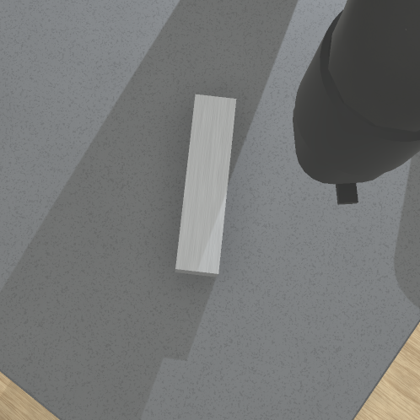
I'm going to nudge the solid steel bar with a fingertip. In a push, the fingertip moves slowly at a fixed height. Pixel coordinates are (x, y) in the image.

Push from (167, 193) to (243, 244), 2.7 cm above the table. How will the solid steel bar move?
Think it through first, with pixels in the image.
In the image, it goes mostly right.
The center of mass is at (205, 185).
The push's line passes below the center of mass.
Pushing right, below the center of mass, turns it counterclockwise.
Answer: It slides, and turns counterclockwise by about 35° (seen from above).
